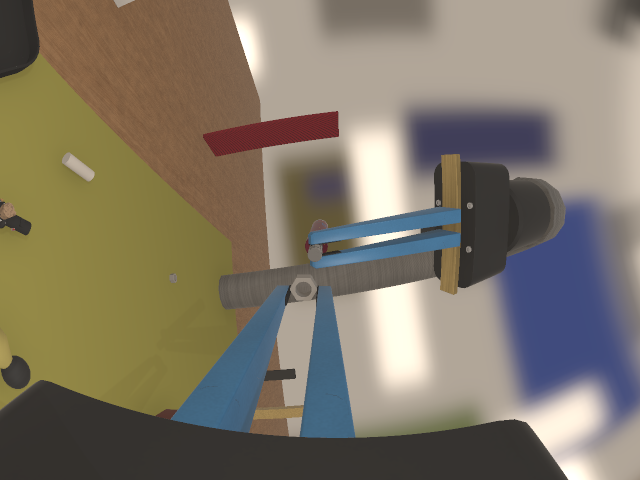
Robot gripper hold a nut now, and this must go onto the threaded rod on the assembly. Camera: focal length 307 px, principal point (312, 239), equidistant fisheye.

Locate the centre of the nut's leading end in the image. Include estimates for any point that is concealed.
(304, 285)

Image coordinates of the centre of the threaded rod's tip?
(314, 255)

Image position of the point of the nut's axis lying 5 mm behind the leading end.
(303, 288)

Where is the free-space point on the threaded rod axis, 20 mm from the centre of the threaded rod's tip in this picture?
(312, 264)

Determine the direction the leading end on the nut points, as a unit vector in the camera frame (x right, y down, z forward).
[0.04, -0.17, 0.98]

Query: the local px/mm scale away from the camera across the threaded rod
1.8

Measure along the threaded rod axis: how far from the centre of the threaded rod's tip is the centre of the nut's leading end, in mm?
Can't tell exactly when looking along the axis: roughly 0 to 6 mm. A look from the side would settle it.

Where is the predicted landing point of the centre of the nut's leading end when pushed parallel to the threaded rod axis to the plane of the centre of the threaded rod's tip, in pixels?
(304, 285)

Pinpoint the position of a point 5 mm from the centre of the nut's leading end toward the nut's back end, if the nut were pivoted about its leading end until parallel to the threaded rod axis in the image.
(303, 288)

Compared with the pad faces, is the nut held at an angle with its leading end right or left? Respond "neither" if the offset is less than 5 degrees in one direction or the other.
neither

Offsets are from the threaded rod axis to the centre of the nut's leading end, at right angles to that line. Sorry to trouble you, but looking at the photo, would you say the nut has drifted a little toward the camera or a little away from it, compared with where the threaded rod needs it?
away
